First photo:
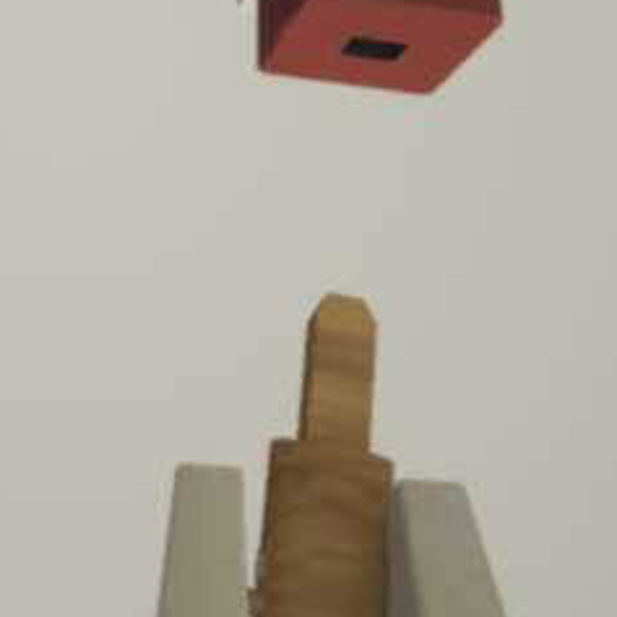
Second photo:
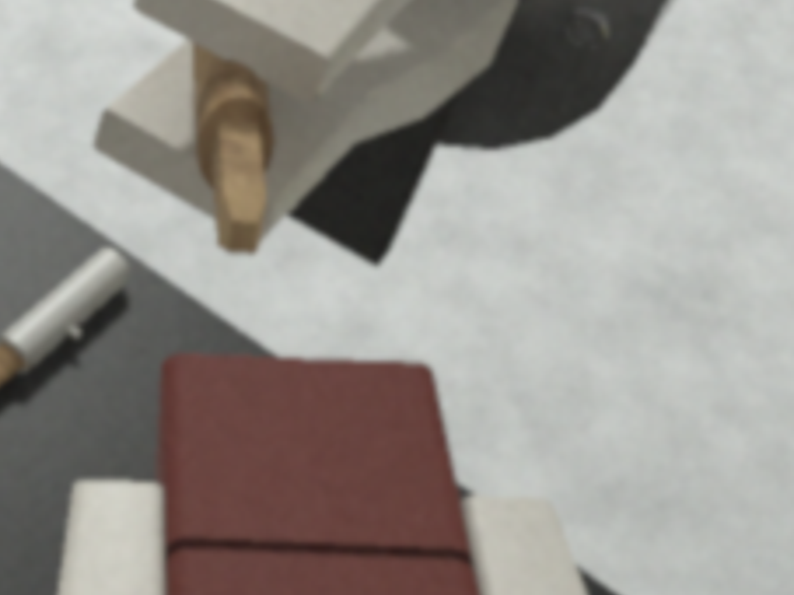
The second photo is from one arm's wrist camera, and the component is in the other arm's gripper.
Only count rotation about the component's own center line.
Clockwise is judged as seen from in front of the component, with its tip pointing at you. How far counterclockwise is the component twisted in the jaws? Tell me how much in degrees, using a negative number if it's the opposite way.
8.6
